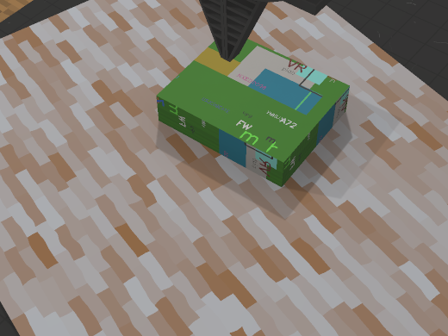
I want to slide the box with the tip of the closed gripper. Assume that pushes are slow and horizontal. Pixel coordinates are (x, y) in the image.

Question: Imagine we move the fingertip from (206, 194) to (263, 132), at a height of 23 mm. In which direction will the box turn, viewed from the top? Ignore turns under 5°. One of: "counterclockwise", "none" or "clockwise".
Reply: counterclockwise
